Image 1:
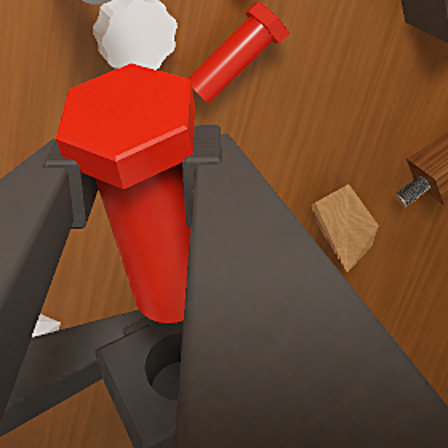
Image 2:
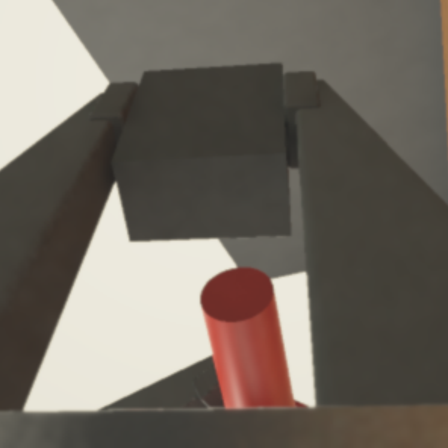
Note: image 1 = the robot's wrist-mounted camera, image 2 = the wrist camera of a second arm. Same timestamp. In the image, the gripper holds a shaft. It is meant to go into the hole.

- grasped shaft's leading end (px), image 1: x=171, y=289
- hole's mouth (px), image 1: x=180, y=366
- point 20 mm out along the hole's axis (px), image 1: x=174, y=319
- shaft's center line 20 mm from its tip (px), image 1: x=154, y=224
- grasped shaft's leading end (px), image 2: x=236, y=293
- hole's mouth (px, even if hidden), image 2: x=214, y=182
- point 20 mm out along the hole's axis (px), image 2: x=225, y=263
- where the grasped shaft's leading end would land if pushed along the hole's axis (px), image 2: x=222, y=179
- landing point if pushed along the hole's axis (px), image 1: x=180, y=359
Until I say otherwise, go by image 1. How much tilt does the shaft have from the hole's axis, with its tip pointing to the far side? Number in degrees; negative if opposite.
-3
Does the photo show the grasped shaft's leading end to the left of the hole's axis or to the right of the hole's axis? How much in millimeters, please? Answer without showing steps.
right, 0.2 mm
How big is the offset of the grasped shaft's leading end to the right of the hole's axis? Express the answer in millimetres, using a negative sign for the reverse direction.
0.2
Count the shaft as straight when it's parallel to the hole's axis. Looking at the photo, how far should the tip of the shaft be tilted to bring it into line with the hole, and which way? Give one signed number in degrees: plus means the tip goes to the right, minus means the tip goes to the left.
-4°
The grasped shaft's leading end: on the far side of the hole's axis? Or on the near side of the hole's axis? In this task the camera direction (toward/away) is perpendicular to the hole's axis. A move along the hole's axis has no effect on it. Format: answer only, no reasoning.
far side
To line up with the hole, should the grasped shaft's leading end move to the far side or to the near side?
near side
